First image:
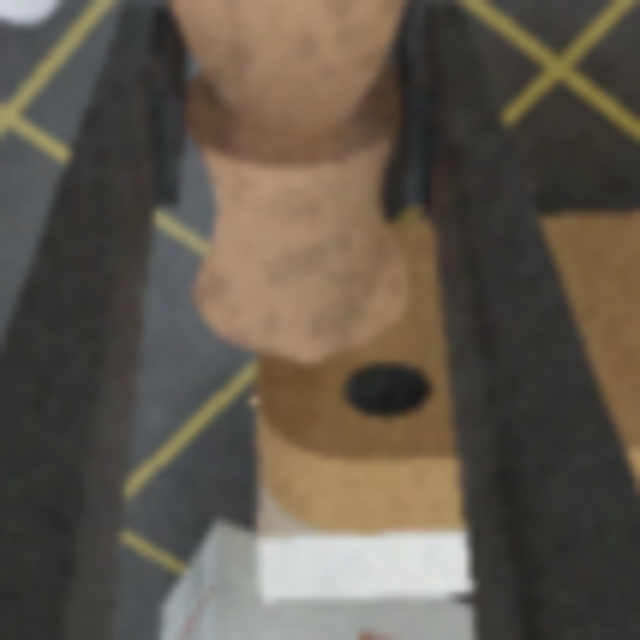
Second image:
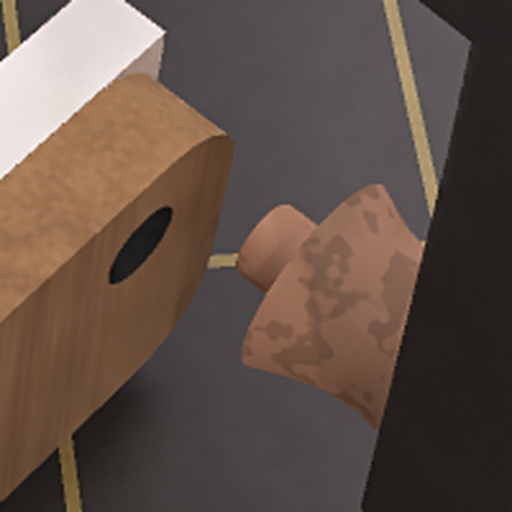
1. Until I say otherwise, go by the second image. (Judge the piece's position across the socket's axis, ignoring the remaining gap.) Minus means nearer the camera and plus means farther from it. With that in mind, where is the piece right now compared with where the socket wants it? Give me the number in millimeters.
+3.0 mm
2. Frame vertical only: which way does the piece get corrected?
Toward the bottom
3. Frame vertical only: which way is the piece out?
Toward the top
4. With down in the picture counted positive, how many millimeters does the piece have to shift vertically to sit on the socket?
7.4 mm
